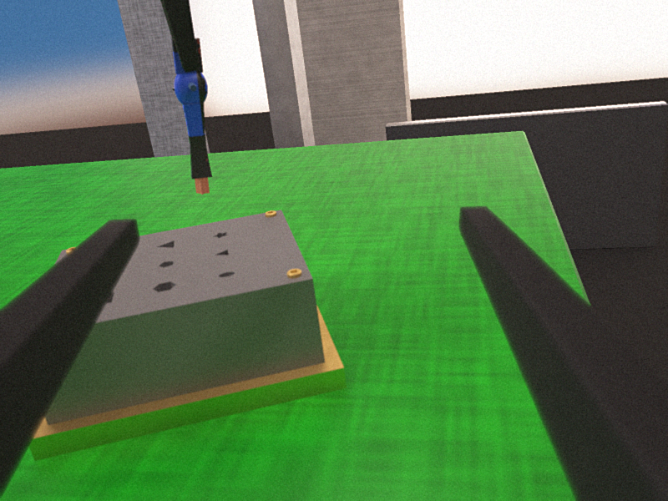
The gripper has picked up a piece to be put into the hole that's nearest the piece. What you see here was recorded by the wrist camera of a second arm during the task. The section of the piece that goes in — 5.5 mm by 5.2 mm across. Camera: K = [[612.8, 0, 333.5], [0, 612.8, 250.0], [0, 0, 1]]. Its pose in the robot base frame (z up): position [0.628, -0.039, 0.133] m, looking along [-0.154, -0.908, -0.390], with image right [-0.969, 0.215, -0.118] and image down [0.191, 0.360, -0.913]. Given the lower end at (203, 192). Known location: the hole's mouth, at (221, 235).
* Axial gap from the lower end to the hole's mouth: 19.4 mm
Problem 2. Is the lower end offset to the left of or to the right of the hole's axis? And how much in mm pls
3.5 mm left
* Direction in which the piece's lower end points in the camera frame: [0.03, 0.92, 0.39]
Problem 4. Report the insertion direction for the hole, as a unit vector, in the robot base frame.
[0.00, 0.00, -1.00]
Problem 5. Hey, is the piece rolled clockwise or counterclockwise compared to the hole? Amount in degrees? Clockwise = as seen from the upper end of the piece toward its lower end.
Unclear from this view: somewhere between 5° clockwise and 30° counterclockwise. A closer look or another angle would help.
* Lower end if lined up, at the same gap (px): (212, 191)
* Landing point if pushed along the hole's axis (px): (212, 236)
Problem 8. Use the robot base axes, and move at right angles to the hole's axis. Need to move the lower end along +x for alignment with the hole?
No
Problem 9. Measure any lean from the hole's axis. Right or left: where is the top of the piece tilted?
right
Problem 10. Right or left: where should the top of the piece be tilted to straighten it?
left
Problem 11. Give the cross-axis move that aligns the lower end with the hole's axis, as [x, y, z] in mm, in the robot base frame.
[-3.6, 0.6, 0.0]
